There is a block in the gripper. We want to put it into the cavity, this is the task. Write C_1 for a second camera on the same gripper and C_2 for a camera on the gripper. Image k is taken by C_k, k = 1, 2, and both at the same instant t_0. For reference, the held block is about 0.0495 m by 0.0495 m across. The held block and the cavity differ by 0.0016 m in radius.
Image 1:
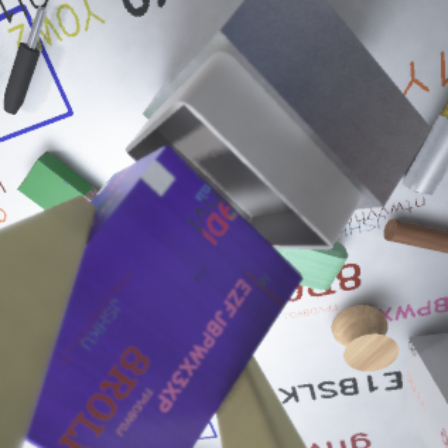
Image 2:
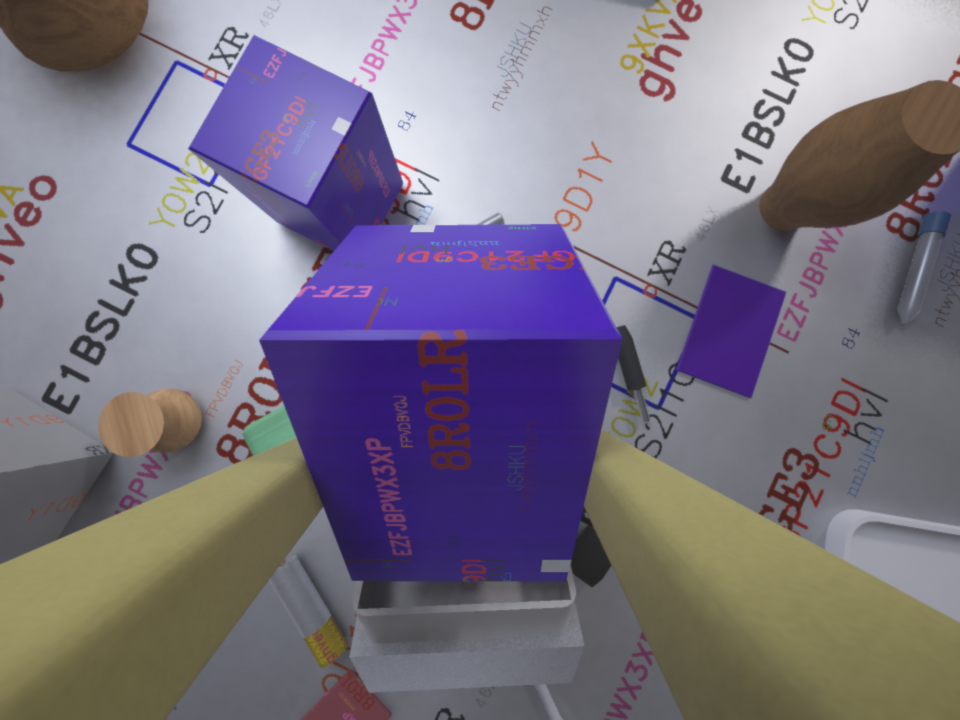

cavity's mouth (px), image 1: (213,192)
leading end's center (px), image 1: (197,216)
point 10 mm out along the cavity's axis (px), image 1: (195,217)
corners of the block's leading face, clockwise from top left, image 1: (117,173), (170,146), (300,272), (214,259)
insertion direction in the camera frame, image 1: [0.58, -0.79, 0.20]
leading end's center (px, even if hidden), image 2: (463,493)
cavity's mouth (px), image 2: (464,509)
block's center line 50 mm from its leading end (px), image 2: (455,344)
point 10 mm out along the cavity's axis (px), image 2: (463,488)
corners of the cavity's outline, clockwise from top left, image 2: (389,446), (539,440), (571,599), (357,609)
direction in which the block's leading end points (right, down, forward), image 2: [0.01, 0.82, 0.58]
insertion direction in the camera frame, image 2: [0.02, 0.81, 0.58]
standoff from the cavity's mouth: 9.7 mm
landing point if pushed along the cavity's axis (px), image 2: (464,513)
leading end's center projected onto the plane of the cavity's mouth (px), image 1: (215,192)
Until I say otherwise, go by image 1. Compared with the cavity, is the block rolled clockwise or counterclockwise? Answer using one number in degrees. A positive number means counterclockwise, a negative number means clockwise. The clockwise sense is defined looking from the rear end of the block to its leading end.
-2.2
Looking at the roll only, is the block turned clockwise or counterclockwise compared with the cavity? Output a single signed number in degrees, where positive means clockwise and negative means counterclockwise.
2.2
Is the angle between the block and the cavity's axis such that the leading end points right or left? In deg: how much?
right, 0.6°
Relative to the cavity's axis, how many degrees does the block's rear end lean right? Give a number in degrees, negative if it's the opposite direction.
-0.6
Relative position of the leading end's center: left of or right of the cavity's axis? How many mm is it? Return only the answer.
right, 0.4 mm
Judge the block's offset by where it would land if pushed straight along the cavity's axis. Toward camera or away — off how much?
1.1 mm toward the camera.
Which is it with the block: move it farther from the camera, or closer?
Move it farther from the camera, 1.1 mm.
